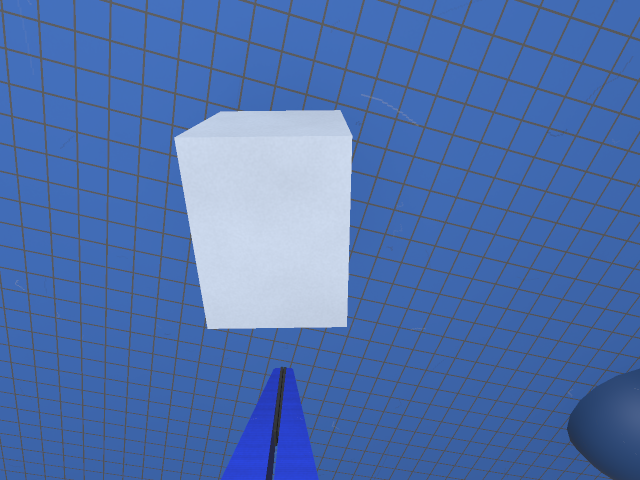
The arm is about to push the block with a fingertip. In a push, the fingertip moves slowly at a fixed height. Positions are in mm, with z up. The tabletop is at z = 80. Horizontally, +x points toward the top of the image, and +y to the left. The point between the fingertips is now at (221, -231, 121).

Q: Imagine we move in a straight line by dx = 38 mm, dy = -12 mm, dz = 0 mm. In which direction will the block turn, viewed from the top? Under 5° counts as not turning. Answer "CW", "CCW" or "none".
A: CCW

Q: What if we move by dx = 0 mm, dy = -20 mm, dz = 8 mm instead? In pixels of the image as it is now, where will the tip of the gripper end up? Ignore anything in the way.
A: (342, 390)

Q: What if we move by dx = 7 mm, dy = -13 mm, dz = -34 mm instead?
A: (318, 300)
